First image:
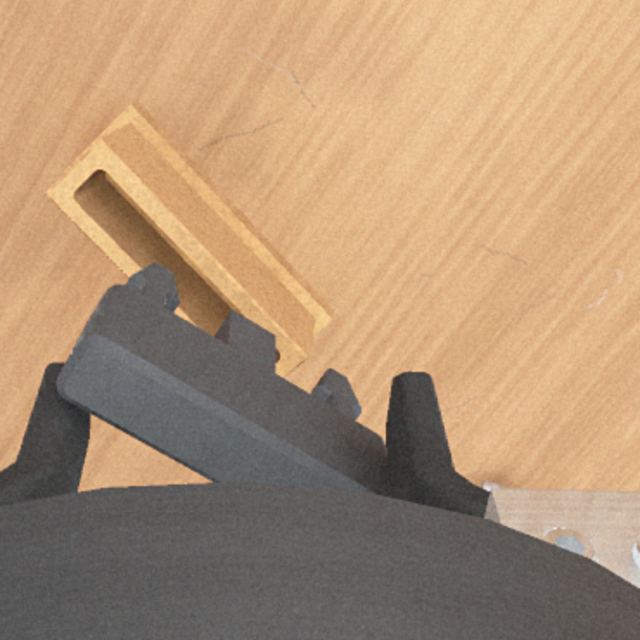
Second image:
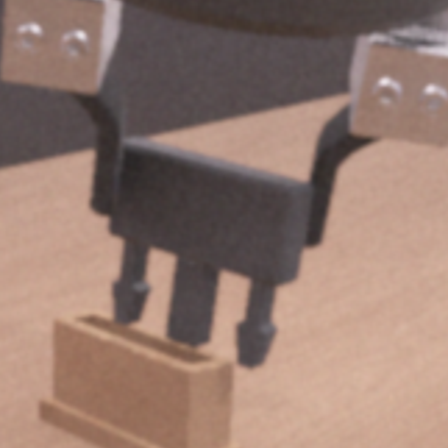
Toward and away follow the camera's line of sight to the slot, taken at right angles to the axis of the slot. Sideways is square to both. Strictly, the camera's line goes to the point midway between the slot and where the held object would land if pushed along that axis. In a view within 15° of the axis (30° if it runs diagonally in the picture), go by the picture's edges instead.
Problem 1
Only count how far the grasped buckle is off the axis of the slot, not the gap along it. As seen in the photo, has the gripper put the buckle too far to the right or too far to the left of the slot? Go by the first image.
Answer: It has put it too far to the right.
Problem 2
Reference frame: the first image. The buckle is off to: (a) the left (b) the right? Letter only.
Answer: b
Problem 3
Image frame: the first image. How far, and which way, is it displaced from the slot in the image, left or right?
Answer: 12.2 mm right
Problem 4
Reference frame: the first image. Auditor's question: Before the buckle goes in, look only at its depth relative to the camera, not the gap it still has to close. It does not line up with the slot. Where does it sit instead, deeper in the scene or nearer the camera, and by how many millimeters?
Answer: Deeper in the scene, 2.8 mm
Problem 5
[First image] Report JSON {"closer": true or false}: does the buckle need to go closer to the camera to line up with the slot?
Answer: {"closer": true}
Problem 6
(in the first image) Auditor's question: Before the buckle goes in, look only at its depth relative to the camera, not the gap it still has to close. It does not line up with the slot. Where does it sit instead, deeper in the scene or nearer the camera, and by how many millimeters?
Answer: Deeper in the scene, 2.8 mm
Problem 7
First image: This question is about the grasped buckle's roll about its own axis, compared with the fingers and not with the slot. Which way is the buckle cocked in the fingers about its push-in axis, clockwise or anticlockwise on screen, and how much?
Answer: clockwise, 30.7°
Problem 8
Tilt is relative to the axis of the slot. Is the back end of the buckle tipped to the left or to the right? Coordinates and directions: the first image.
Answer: right
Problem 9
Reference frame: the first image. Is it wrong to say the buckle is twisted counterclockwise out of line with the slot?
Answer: No
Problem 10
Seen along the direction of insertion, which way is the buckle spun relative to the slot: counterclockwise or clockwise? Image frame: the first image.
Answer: It's spun counterclockwise.
